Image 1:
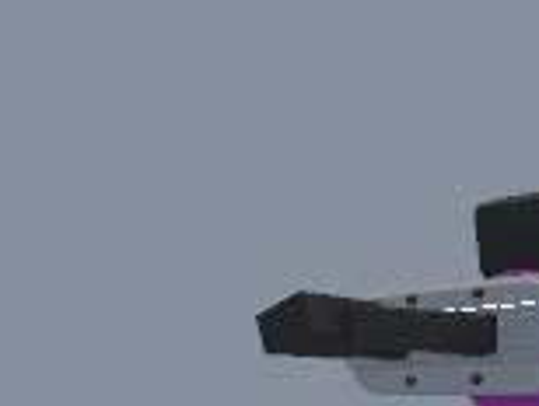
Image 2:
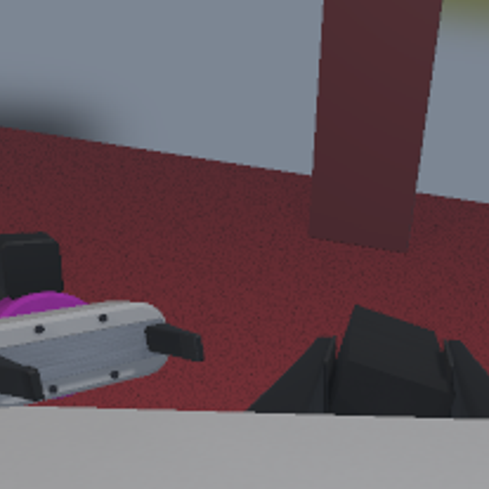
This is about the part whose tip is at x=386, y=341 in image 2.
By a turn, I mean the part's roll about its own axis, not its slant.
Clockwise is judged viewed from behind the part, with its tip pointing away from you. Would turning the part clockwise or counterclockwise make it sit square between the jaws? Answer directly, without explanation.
counterclockwise
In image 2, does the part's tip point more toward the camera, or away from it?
away
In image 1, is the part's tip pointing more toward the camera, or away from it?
toward
